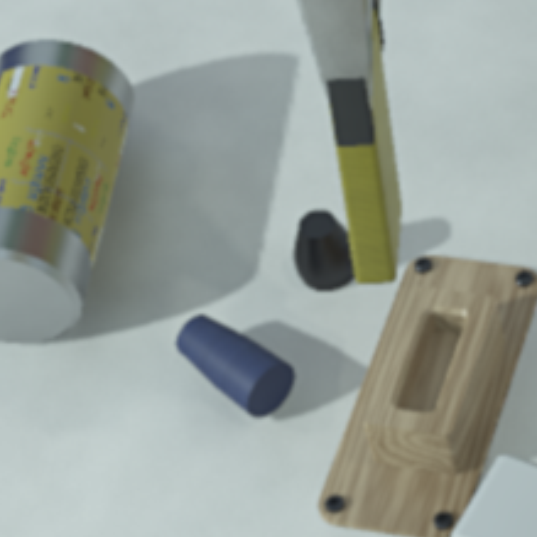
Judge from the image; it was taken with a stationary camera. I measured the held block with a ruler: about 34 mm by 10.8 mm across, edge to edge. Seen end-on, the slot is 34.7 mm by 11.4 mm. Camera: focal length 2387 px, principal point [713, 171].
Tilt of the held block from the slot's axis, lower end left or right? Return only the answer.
Left
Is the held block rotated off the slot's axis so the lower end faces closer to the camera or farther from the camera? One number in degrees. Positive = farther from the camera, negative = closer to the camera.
-9
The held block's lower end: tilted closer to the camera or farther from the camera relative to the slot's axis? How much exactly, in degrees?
Closer, 9°
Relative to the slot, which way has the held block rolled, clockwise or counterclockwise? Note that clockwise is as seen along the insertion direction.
Counterclockwise
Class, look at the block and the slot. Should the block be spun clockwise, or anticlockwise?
clockwise
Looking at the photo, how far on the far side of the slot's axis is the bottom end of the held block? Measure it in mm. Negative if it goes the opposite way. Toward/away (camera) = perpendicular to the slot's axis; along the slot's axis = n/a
5.5
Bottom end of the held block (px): [379, 245]
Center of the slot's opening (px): [430, 358]
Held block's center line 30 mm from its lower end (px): [367, 157]
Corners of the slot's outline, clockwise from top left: [428, 308], [466, 313], [432, 410], [393, 404]
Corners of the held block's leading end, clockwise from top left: [367, 208], [399, 206], [393, 283], [359, 285]
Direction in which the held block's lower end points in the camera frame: [0.02, 0.78, 0.62]
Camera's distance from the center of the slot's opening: 68.2 cm
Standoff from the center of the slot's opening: 46.4 mm
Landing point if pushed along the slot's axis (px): [405, 349]
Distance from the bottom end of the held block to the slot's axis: 8.2 mm
